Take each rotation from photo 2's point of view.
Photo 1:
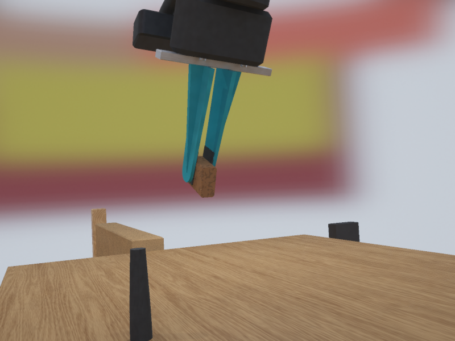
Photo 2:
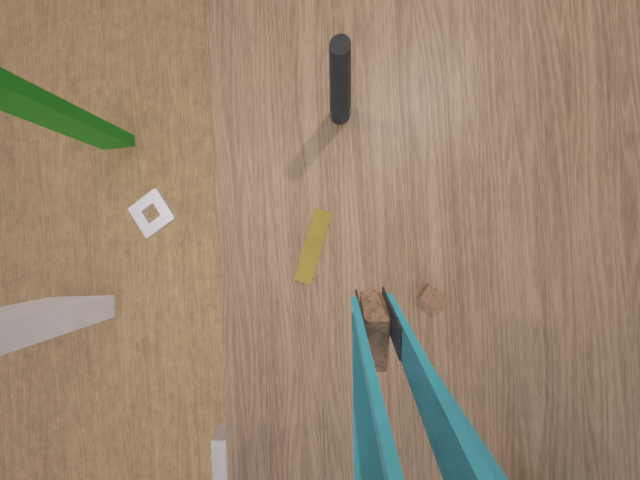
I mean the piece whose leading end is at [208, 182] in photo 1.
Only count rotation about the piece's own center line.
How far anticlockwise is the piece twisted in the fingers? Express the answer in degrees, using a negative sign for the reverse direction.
-4
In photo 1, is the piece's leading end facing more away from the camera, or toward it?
Toward
